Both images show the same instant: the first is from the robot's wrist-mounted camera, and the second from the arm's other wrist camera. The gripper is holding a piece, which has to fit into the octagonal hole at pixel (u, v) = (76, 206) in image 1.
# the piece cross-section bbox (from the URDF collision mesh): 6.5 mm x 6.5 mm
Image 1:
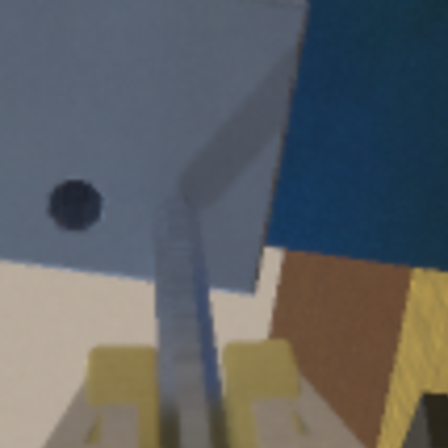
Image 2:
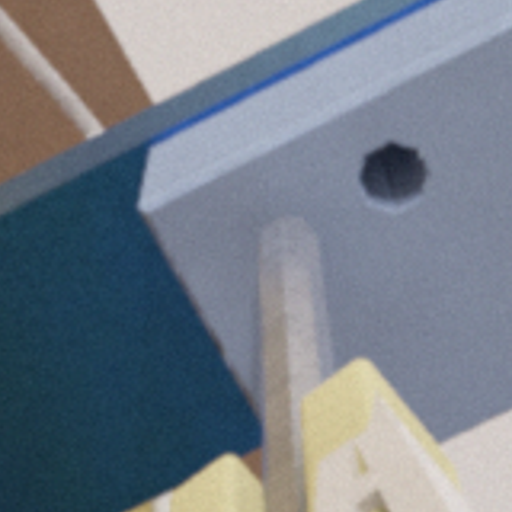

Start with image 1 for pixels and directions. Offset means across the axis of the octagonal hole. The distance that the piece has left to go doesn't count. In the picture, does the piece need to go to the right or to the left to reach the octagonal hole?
It needs to go to the left.
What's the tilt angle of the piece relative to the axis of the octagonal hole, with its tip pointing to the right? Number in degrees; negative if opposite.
0.0
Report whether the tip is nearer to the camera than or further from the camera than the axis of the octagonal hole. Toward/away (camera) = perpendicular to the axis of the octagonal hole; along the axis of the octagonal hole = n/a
further
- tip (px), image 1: (175, 219)
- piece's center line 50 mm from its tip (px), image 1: (187, 361)
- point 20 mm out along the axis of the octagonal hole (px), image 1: (70, 252)
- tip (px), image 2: (287, 243)
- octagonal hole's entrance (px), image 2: (393, 177)
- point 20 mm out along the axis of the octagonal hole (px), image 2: (408, 227)
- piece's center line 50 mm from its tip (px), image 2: (300, 413)
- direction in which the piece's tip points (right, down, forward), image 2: [-0.04, -0.32, 0.95]
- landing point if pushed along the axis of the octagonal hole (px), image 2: (287, 237)
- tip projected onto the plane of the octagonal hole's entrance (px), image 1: (175, 214)
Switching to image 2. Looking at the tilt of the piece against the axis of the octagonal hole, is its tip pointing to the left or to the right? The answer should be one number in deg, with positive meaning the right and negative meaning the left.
0.0
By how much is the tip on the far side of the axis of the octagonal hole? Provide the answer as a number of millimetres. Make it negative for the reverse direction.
4.9
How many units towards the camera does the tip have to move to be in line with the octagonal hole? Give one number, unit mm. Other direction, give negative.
4.9
